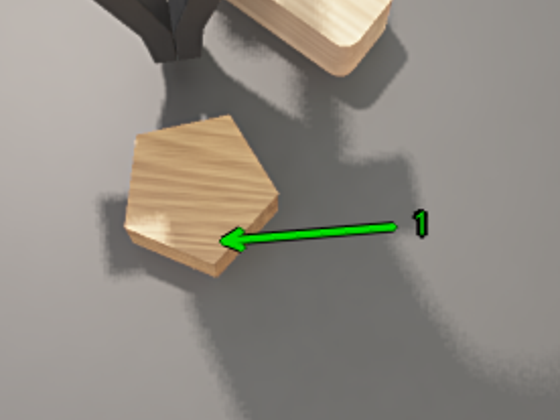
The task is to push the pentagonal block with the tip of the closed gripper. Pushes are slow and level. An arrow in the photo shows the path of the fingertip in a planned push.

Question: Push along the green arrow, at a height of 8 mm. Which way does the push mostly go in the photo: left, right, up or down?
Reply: left

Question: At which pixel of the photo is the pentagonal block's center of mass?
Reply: (198, 195)

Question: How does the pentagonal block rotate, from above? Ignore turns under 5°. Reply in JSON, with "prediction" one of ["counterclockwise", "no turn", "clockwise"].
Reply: {"prediction": "clockwise"}
